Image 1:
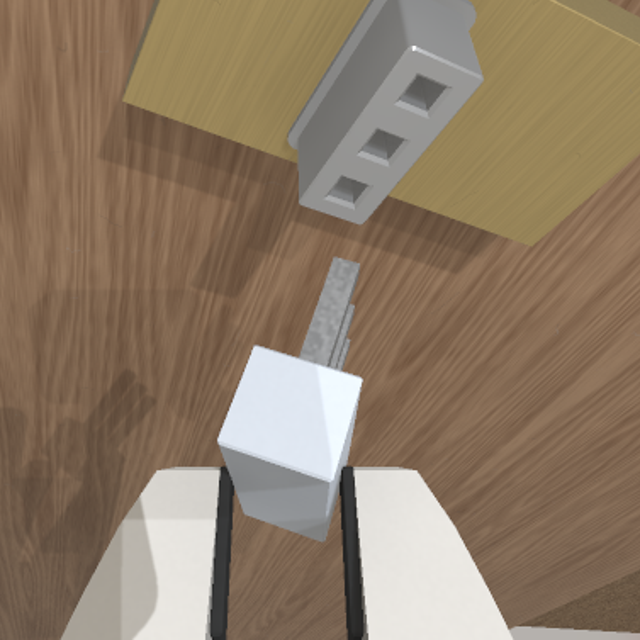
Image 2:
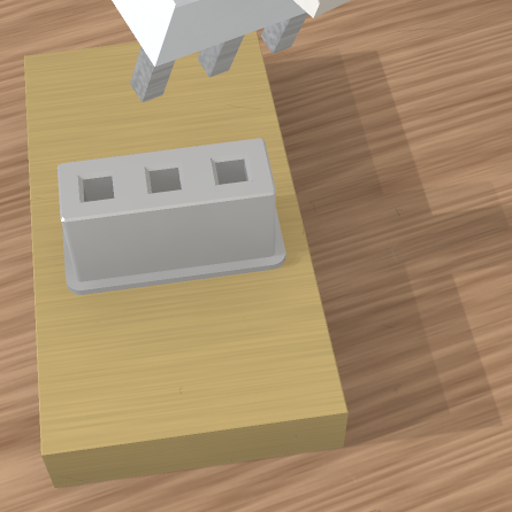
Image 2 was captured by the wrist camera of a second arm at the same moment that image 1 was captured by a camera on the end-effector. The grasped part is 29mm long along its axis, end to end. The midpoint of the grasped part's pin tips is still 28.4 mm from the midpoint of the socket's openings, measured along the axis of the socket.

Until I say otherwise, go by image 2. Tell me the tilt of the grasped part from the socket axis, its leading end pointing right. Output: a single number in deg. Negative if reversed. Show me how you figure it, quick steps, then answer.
Leading end at [213, 64]
10 mm back along its center line: [230, 22]
If it were straight, that would be at [210, 11]
The difference has a component of 19.3 px right
At about 6.96 px/mm, that's 19.3 / 6.96 = 2.8 mm
Its rear end leans asin(2.8 / 10) = 16° that way, so its leading end points left
=> -16
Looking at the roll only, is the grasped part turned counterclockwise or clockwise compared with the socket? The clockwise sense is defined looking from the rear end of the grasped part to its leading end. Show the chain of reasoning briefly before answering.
Across its leading end, its midline runs from [207, 55] to [219, 74]
Matched to the socket, that would run from [211, 54] to [214, 74]
So it's rolled about 26° counterclockwise
=> counterclockwise
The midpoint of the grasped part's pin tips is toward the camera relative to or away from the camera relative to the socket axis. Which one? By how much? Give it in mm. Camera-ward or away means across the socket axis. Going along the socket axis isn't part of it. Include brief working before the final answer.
Image 2: leading end at [213, 64], socket at [164, 177]
Image 1: leading end at [342, 307], socket at [383, 148]
Let g be the gap along the axis, d the offset away from image 2's camera, and s the offset to the right in image 2
s ≈ 9.5 mm
In image 2 it looks 16.0 mm out along the axis: 0.68 g + 0.74 d - 0.03 s = 16.0
In image 1 it looks -9.2 mm across the axis (right is positive): 0.76 d - 0.65 s = -9.2
Solving: g = 28.3 mm, d = -4.0 mm
=> toward, 4.0 mm
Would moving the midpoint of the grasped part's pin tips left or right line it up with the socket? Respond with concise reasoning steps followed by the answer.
Leading end at [213, 64], socket at [164, 177]
Gap along the axis ≈ 28.4 mm
Pushed straight in, it lands at [220, 189]
Its miss has a component of 54.0 px right
Scale that way ≈ 5.66 px/mm
Offset = 54.0 / 5.66 = 9.5 mm
=> left
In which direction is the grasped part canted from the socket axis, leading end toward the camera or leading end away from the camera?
away
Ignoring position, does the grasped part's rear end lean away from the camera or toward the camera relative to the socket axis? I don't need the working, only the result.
toward
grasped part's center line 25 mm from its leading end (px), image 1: [289, 470]
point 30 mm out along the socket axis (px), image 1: [403, 290]
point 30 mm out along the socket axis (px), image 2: [148, 44]
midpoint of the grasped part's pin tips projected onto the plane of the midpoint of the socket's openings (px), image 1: [333, 175]
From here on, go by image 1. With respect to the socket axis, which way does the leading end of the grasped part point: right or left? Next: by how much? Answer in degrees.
right, 20°
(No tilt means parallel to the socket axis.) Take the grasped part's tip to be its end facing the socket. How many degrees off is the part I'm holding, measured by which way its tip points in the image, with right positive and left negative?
20°
